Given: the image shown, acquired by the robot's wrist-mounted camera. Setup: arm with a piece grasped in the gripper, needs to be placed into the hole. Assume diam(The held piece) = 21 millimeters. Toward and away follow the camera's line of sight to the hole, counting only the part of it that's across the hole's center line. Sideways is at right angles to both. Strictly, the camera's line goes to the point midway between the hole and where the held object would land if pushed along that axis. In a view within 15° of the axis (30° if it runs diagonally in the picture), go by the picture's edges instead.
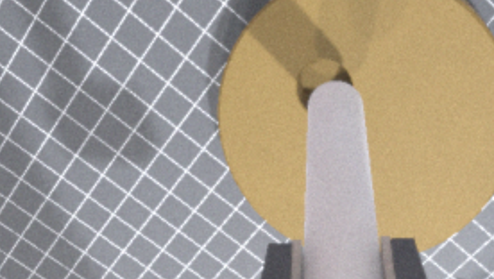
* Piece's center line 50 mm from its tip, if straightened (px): (322, 151)
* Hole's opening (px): (324, 88)

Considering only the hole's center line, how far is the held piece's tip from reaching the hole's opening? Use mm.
Can't tell exactly from this far: about 14 to 44 mm. A closer look would help.
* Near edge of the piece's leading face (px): (344, 82)
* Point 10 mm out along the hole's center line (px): (322, 95)
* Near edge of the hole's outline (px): (333, 61)

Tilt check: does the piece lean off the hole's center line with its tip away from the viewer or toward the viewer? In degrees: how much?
Toward, 6 deg

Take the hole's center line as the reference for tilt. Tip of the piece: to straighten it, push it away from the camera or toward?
Away
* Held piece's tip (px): (335, 107)
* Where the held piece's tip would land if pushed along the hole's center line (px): (340, 92)

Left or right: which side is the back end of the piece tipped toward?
Right

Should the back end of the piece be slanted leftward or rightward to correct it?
It should be slanted leftward.
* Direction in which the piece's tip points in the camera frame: [-0.04, -0.63, 0.78]
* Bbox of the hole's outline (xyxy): [296, 59, 352, 116]
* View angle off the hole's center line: 16 deg
